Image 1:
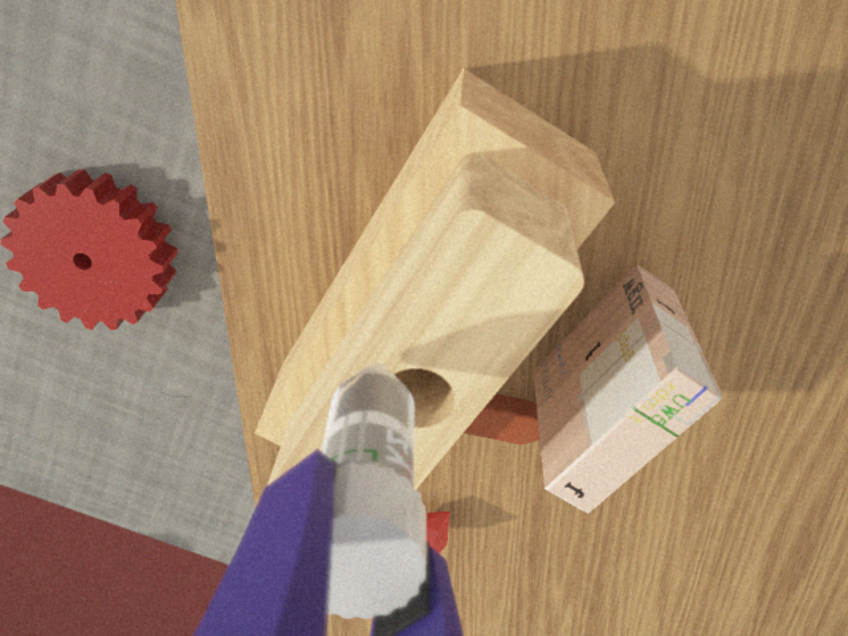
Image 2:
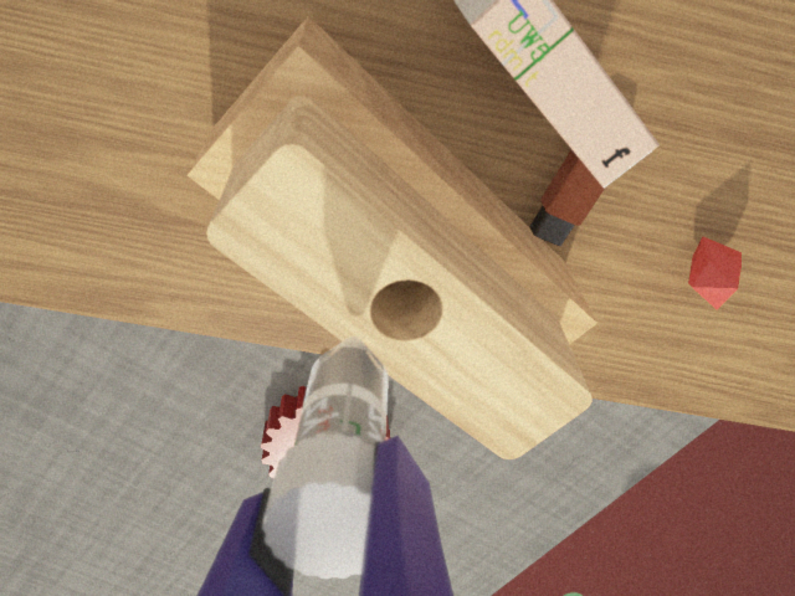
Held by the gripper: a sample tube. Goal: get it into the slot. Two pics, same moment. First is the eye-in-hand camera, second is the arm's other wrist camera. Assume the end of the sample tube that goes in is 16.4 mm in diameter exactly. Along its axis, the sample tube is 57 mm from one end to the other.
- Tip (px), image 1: x=377, y=370
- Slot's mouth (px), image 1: x=417, y=398
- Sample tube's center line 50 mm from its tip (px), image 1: x=359, y=535
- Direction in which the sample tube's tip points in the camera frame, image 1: [0.00, -0.44, 0.90]
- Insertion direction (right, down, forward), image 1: [0.07, -0.51, 0.86]
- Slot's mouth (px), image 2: x=406, y=311
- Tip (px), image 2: x=354, y=344
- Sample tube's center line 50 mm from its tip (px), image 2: x=332, y=500
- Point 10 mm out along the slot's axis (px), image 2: x=409, y=336
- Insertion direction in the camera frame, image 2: [-0.04, -0.53, 0.85]
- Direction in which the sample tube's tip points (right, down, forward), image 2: [0.02, -0.45, 0.89]
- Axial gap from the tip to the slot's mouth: 4.6 mm
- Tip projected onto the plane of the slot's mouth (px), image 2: x=354, y=332
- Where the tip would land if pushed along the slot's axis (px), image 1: x=379, y=358

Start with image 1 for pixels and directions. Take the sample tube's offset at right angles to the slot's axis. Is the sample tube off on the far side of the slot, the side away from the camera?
No

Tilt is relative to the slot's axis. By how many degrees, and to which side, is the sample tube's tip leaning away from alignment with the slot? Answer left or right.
3 degrees, left

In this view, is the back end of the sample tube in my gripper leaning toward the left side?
No

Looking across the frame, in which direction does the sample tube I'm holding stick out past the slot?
To the left.

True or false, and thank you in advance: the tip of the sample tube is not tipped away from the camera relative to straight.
False

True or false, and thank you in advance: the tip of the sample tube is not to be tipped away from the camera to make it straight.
True

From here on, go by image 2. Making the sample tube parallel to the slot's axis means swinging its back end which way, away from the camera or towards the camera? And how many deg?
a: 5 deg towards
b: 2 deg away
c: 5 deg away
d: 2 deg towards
c

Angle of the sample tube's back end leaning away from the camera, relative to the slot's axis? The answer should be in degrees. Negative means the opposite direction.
-5

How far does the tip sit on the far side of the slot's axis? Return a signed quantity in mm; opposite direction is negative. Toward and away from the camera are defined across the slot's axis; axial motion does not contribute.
5.4

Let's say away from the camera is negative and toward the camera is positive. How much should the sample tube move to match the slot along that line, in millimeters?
+5.4 mm

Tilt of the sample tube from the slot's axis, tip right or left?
Right

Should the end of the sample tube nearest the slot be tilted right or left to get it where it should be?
left
